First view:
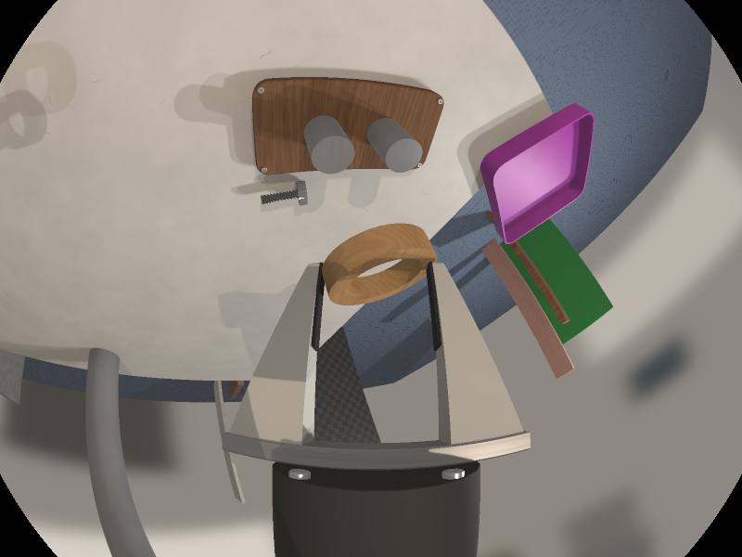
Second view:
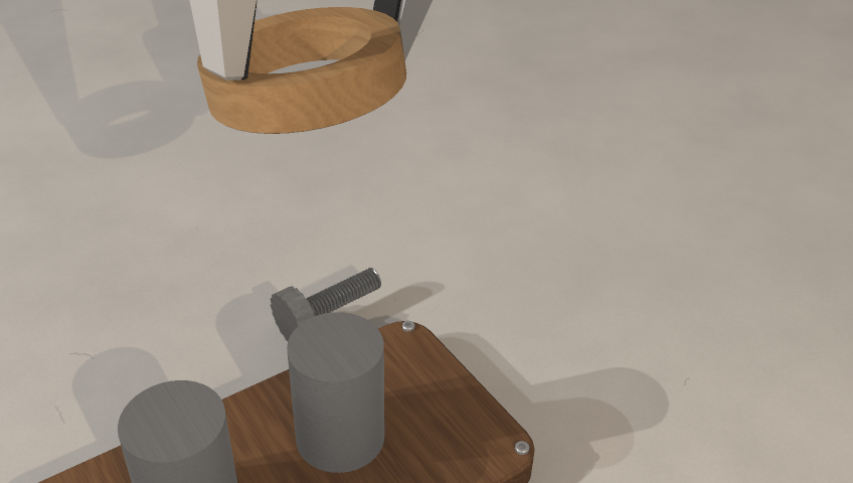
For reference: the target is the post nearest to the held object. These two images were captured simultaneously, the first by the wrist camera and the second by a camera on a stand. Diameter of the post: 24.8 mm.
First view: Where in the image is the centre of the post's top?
(333, 155)
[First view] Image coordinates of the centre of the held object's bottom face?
(375, 257)
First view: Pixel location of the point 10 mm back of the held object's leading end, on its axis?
(384, 280)
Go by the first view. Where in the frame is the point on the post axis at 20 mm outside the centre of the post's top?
(341, 173)
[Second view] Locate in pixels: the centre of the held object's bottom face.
(308, 88)
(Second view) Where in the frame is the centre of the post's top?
(335, 345)
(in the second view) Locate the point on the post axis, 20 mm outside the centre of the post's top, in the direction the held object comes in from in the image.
(332, 287)
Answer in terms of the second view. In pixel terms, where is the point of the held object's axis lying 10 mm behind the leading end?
(299, 43)
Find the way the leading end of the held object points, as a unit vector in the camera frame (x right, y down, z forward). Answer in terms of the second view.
[0.12, 0.83, 0.54]
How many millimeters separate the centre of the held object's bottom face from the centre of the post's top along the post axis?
73 mm
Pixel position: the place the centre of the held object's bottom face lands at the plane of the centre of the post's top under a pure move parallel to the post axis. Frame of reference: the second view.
(324, 335)
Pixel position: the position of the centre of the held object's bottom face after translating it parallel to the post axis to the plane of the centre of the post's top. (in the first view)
(333, 162)
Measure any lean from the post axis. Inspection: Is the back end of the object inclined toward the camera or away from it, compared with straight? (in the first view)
The back end is inclined 10.4° away from the camera.
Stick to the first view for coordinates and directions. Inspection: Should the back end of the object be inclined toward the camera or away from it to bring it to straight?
The back end should be inclined 10.4° toward the camera.
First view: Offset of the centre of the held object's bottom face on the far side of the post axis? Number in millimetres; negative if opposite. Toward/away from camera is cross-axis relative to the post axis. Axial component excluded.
+5
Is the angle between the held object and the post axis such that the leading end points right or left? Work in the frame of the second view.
Right
